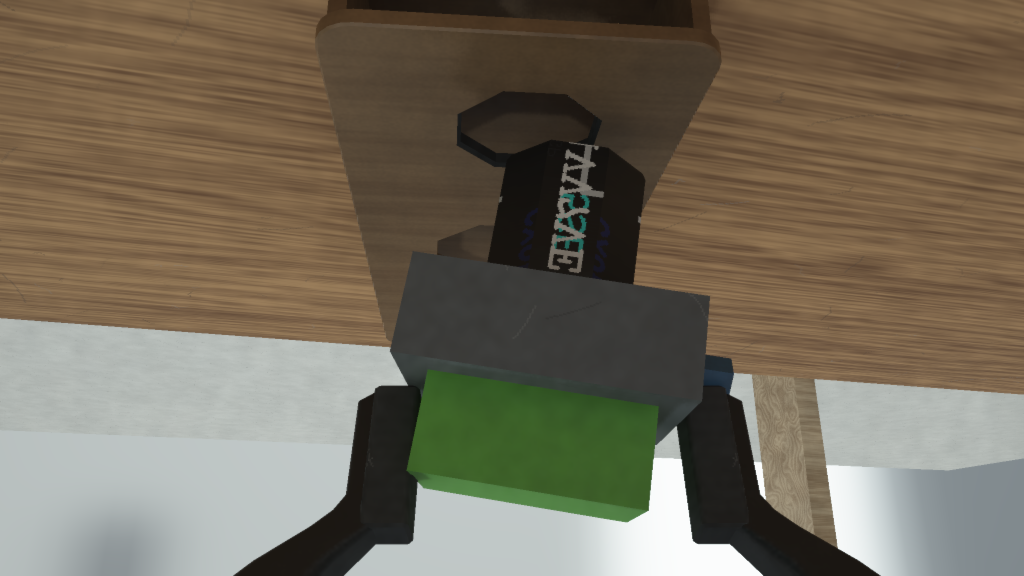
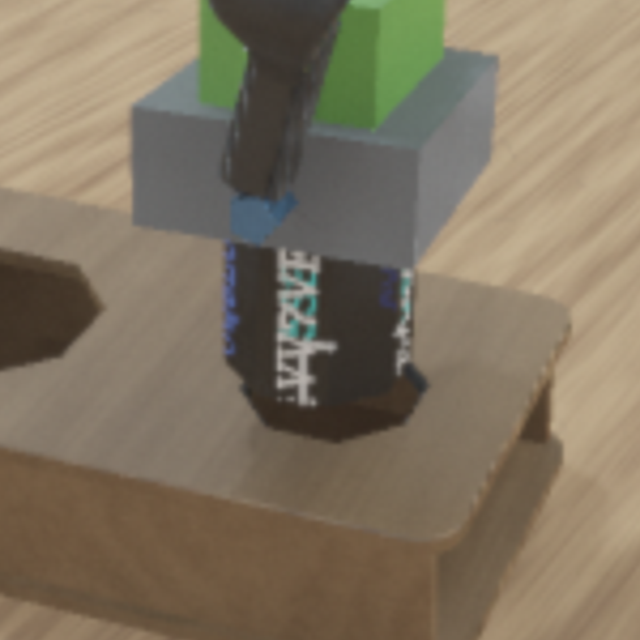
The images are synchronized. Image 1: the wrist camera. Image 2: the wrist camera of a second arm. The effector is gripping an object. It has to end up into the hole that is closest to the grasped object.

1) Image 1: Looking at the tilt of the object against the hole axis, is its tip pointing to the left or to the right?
Right
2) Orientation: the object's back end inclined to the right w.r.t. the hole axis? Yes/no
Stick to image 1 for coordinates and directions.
No
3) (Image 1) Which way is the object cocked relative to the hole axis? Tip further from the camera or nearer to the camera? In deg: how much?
Further, 1°
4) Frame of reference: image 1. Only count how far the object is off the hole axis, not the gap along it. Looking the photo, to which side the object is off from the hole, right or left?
Right
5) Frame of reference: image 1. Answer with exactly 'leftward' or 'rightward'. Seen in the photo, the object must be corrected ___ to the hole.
leftward
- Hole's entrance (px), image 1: x=527, y=133
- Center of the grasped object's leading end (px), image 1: x=574, y=177
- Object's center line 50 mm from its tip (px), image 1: x=534, y=441
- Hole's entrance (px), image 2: x=335, y=386
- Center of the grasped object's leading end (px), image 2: x=318, y=366
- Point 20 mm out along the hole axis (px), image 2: x=332, y=276
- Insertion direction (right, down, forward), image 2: [-0.06, 0.80, 0.59]
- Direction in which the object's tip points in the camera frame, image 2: [-0.10, 0.88, 0.46]
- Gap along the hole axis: 10 mm
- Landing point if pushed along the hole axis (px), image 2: x=320, y=419
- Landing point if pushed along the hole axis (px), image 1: x=573, y=132
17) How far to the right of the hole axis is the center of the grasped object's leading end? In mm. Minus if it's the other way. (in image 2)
-2
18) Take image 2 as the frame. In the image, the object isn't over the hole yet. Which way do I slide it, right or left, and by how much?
Right, 2 mm
